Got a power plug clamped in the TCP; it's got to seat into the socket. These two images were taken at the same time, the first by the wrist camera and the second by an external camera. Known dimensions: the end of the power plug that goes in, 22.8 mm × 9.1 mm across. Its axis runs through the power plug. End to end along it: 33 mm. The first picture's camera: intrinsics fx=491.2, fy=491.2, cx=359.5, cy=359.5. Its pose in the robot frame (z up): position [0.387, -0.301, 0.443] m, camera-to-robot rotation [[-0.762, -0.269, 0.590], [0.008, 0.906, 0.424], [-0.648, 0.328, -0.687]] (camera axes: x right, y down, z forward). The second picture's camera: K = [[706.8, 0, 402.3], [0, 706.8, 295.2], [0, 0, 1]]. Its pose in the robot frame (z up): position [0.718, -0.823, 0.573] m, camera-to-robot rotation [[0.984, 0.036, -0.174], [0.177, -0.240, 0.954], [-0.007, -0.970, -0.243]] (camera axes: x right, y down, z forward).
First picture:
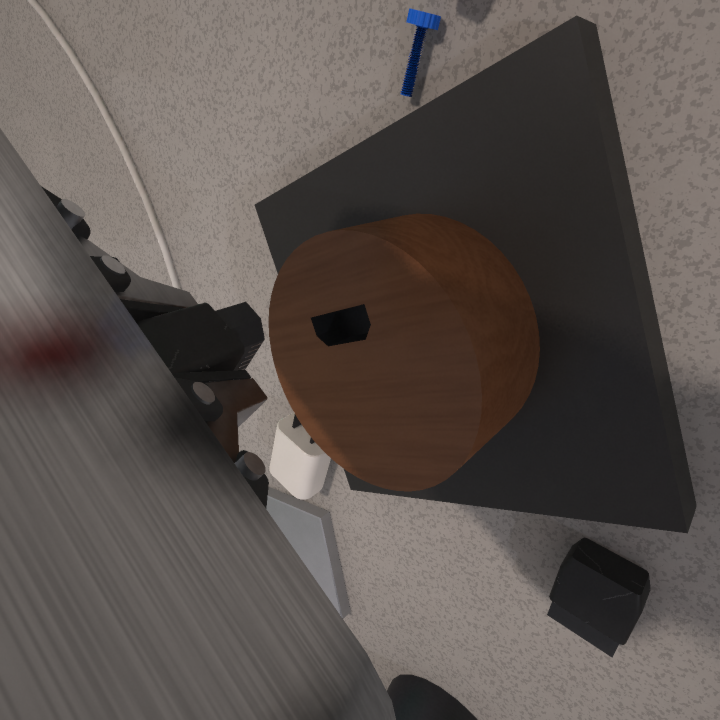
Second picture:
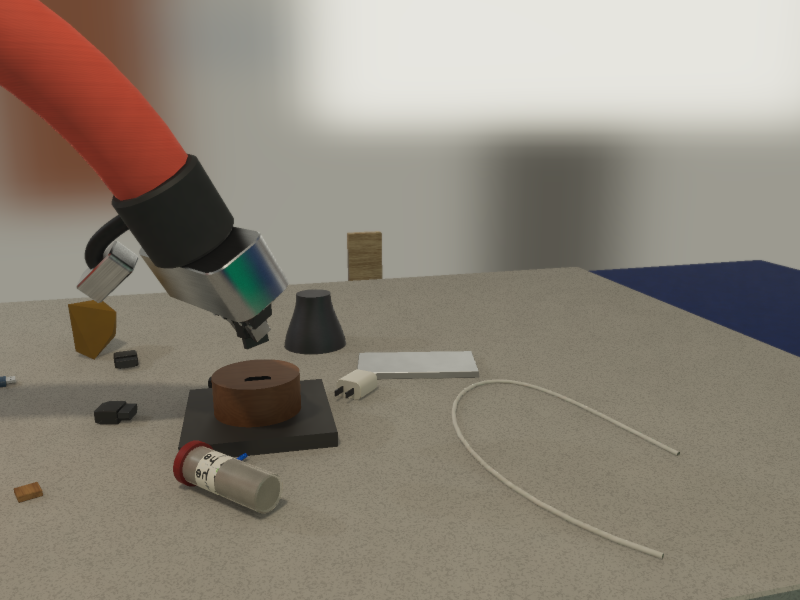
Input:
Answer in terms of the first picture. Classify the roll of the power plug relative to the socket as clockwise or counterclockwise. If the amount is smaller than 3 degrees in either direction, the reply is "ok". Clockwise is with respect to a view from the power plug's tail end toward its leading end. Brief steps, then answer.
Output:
Across its leading end, its midline runs from (228, 332) to (252, 359)
Matched to the socket, that would run from (233, 328) to (246, 363)
So it's rolled about 31° counterclockwise
Final answer: counterclockwise

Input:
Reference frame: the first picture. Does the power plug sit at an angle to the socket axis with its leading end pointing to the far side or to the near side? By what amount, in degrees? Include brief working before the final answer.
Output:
Leading end at (240, 346)
10 mm back along its center line: (208, 358)
If it were straight, that would be at (204, 359)
The difference has a component of 3.2 px to the near side
At about 2.11 px/mm, that's 3.2 / 2.11 = 1.5 mm
Its tail end leans asin(1.5 / 10) = 9° that way, so its leading end points to the far side
Final answer: 9 degrees to the far side
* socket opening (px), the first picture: (341, 327)
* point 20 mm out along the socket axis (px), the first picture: (290, 348)
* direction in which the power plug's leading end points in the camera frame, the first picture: [0.53, -0.31, 0.79]
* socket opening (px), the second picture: (257, 378)
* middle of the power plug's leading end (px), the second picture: (255, 344)
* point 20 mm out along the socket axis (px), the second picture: (256, 357)
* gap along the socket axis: 34.0 mm
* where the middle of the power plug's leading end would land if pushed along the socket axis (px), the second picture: (257, 380)
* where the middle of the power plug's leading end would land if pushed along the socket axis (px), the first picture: (335, 310)

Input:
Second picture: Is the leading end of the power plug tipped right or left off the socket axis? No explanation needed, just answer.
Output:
right

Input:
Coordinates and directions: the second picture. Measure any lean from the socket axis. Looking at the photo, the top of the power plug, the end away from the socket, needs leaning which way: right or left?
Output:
right
